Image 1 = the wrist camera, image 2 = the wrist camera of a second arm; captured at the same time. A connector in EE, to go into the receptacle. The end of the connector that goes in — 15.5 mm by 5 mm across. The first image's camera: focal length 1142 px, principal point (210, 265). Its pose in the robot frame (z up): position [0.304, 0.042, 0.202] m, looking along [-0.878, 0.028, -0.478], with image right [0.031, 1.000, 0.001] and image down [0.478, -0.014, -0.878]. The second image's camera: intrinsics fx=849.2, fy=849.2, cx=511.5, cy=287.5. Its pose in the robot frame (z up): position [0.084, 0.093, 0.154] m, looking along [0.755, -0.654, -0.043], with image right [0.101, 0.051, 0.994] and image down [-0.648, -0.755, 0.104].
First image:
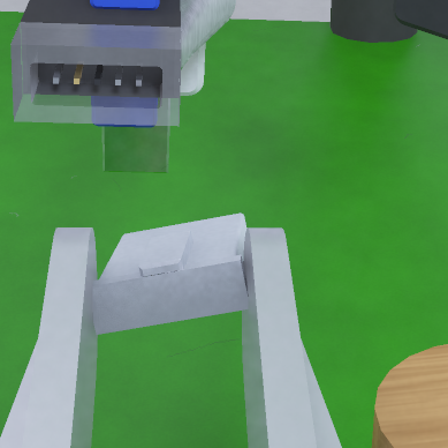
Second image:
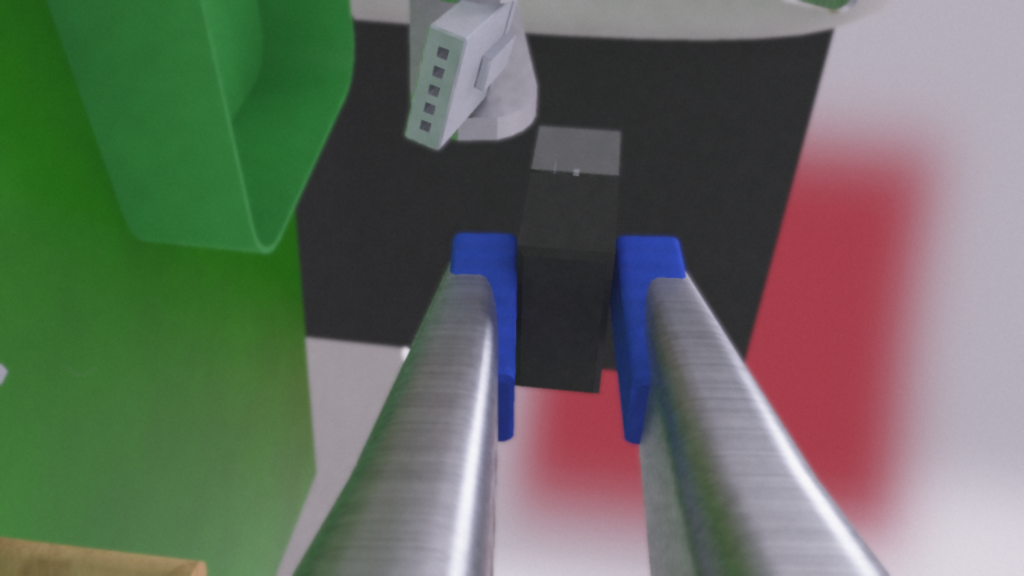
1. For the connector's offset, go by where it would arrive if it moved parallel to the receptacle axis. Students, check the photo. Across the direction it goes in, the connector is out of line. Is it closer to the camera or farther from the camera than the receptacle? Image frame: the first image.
Farther

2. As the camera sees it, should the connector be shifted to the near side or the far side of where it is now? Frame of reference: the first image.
the near side

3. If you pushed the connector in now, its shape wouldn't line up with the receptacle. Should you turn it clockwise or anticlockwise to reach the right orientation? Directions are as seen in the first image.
Turn it clockwise.

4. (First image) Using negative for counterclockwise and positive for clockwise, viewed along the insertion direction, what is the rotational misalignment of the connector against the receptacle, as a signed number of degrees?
-14°

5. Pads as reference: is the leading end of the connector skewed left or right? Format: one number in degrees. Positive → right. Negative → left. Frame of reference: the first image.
6

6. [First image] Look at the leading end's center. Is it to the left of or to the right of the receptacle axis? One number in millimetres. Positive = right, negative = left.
12

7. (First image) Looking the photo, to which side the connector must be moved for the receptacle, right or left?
Left

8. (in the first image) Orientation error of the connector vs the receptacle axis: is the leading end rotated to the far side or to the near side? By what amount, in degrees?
far side, 10°

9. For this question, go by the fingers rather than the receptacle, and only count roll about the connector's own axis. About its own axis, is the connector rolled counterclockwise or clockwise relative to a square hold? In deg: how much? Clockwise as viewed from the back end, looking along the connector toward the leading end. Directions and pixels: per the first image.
counterclockwise, 12°
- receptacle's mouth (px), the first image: (96, 86)
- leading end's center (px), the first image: (186, 242)
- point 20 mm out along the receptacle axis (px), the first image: (85, 148)
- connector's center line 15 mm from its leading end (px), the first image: (173, 279)
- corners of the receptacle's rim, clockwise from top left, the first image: (29, 62), (162, 66), (161, 108), (31, 105)
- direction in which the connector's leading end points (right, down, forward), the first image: [0.08, -0.30, 0.95]
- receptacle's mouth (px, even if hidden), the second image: (574, 199)
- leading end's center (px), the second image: (433, 90)
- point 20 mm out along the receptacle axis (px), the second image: (583, 120)
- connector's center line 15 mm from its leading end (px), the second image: (472, 53)
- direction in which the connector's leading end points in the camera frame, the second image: [-0.28, 0.53, -0.80]
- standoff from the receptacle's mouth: 4 mm
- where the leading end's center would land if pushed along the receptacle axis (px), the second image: (426, 108)
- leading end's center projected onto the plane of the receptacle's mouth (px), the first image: (186, 226)
